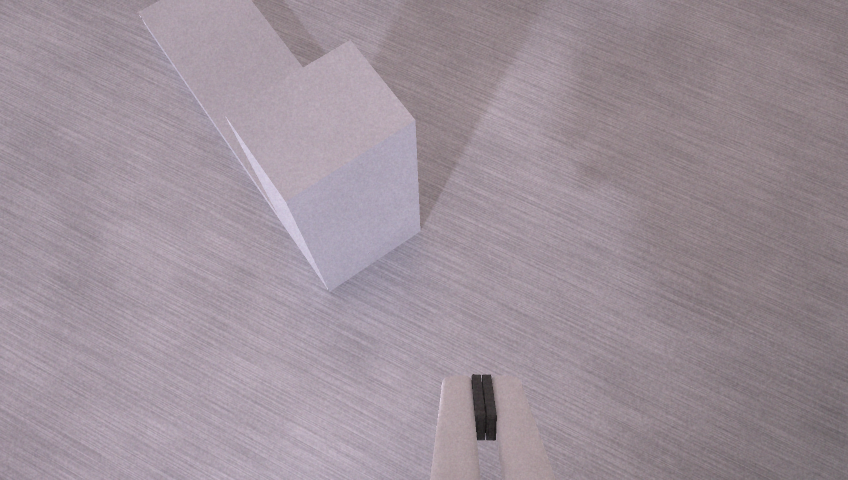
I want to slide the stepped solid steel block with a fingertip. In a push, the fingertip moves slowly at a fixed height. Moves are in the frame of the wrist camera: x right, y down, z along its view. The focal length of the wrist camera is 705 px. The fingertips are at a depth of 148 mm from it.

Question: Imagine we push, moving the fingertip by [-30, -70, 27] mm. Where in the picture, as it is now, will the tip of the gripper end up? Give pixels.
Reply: [352, 80]

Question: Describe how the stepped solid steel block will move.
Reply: It slides, and turns counterclockwise by about 10° (seen from above).

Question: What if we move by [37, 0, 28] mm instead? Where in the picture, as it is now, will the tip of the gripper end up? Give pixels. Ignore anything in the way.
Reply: [620, 362]

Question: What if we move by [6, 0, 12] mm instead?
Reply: [504, 375]

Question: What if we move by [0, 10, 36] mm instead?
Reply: [469, 392]

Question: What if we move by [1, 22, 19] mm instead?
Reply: [477, 460]

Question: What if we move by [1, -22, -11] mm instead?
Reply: [492, 282]

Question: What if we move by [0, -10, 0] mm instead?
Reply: [480, 335]

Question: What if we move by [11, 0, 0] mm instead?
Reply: [533, 385]

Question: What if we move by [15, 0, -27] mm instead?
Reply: [582, 419]
